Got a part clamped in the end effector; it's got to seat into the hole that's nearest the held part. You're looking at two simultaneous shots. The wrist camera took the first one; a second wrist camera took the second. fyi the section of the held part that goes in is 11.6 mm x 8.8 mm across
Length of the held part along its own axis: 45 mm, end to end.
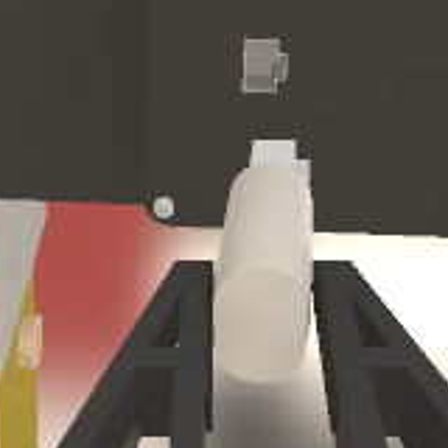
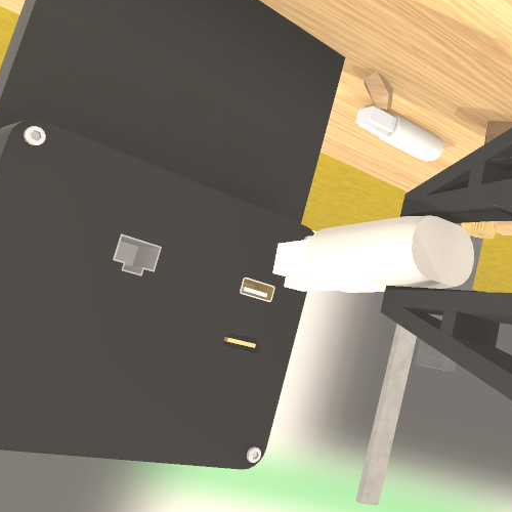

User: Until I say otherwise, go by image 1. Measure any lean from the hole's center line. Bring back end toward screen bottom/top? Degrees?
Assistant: Toward screen top, 4°
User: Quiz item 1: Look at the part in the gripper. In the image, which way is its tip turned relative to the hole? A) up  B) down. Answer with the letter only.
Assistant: A
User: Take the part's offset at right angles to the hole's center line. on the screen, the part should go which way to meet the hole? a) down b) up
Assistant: a
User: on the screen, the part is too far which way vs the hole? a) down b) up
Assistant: b
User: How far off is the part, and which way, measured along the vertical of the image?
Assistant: 1 mm toward the top
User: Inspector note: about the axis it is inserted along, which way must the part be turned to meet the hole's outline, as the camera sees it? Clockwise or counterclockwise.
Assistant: clockwise
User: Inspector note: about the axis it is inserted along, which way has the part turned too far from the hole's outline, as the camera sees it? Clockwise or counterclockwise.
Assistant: counterclockwise
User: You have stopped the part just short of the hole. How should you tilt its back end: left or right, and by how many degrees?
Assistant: Right, 5°
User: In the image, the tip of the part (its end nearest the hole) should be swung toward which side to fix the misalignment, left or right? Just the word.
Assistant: left
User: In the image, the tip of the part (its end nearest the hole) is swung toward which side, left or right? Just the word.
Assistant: right
